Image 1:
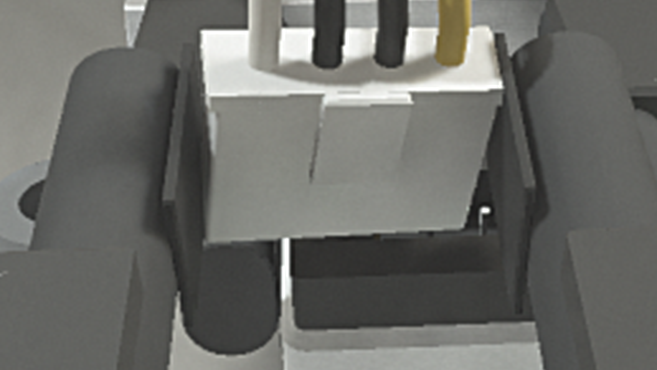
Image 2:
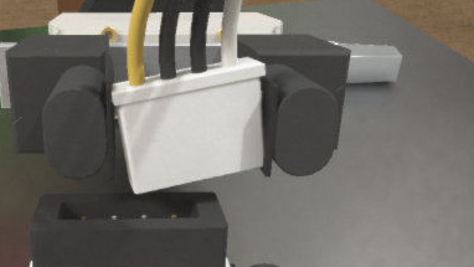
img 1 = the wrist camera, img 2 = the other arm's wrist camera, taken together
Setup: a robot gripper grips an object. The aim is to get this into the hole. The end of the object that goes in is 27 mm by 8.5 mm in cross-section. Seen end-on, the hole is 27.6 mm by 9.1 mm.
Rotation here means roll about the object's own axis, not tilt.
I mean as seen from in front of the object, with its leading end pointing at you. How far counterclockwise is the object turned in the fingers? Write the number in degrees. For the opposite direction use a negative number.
-9
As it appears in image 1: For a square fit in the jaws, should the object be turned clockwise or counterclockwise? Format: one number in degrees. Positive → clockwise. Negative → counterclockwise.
+9
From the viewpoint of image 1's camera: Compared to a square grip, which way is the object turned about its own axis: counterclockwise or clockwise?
counterclockwise
